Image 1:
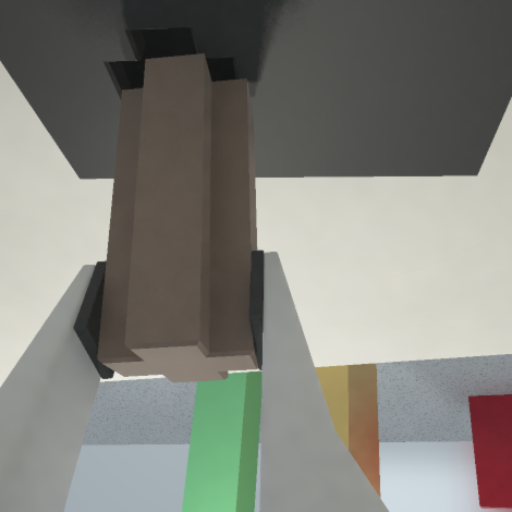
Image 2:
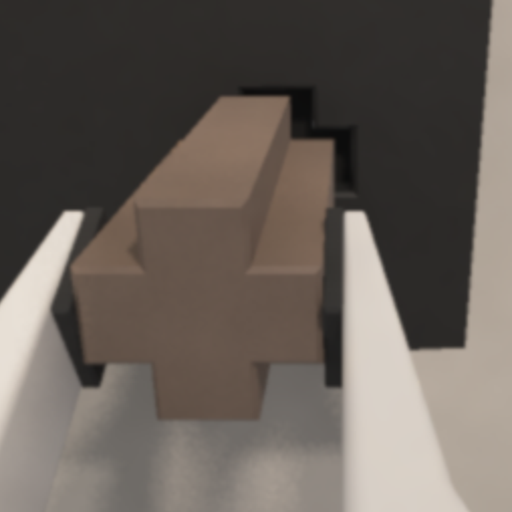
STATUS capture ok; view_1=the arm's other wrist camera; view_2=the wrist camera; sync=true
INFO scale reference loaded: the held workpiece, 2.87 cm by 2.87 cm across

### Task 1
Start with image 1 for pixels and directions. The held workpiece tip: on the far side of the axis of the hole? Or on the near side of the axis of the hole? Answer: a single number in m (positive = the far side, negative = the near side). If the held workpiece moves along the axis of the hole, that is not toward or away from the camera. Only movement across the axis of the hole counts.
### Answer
-0.001

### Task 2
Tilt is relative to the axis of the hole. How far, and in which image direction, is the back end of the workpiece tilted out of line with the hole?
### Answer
6° to the right

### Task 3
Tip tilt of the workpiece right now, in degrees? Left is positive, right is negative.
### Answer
+6°

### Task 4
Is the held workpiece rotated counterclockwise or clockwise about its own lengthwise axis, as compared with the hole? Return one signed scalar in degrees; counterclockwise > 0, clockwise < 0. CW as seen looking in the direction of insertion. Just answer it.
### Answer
0

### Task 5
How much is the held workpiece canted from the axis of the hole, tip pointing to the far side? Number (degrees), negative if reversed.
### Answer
-2

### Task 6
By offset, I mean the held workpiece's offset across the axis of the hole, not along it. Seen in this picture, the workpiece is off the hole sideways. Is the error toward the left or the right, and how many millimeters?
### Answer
Toward the right, 4 mm
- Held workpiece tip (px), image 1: [190, 101]
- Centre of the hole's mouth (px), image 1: [176, 85]
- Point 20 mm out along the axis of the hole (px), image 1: [164, 149]
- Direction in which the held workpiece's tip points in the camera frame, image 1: [-0.04, -0.93, 0.37]
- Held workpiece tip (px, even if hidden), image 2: [259, 171]
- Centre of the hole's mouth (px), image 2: [280, 163]
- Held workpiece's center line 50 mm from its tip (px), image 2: [218, 271]
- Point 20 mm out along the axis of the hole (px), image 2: [280, 200]
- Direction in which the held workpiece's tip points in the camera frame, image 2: [0.00, -0.38, 0.93]
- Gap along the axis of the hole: 0.005 m
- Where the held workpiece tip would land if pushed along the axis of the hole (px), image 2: [259, 163]
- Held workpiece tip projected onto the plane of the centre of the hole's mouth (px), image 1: [193, 85]
